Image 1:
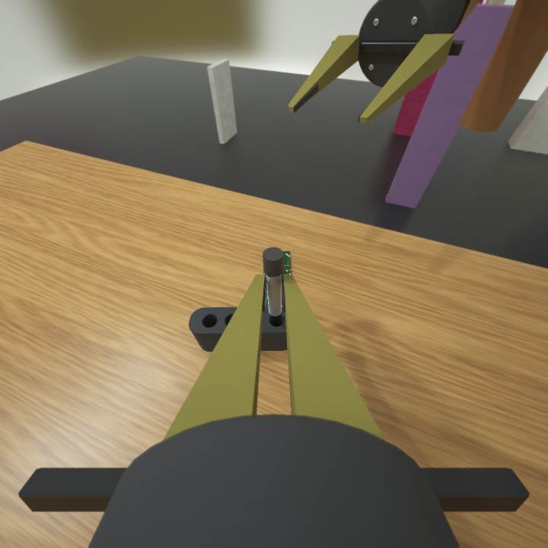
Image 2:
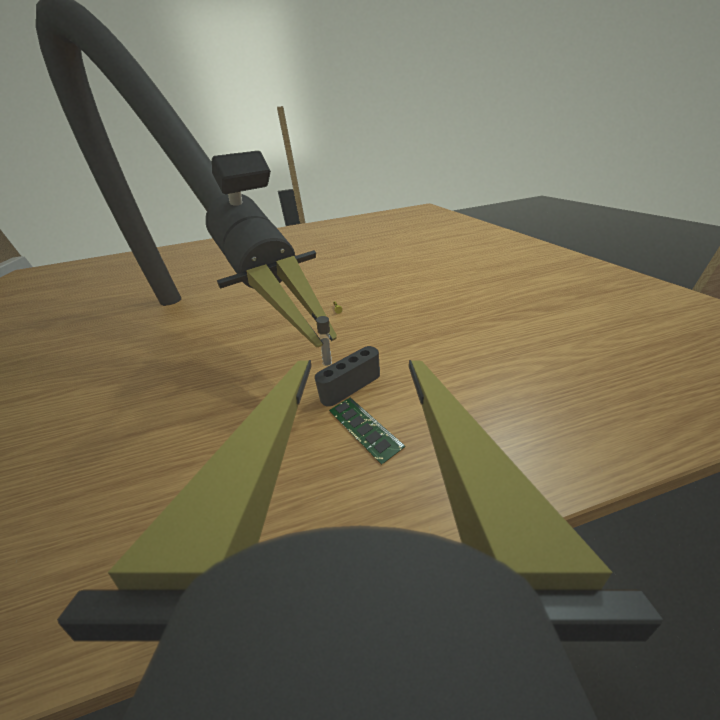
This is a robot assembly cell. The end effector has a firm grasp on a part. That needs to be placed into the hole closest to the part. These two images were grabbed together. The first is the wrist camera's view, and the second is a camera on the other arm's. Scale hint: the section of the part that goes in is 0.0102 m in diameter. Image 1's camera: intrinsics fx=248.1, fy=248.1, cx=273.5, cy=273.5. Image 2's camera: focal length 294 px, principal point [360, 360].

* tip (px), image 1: [275, 311]
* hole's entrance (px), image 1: [276, 319]
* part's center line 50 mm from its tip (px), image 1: [273, 264]
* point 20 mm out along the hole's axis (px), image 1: [276, 307]
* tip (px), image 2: [327, 363]
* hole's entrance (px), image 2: [328, 373]
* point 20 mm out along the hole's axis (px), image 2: [325, 359]
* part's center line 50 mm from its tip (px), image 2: [323, 326]
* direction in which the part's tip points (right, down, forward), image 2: [0.01, 0.75, 0.66]
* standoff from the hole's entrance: 13.5 mm
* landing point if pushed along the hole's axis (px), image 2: [329, 372]
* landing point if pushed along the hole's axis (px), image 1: [275, 319]

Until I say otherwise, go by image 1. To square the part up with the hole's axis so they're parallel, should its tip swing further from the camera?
yes

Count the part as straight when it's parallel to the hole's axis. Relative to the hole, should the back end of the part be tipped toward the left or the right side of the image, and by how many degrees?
Toward the right side, 2 degrees
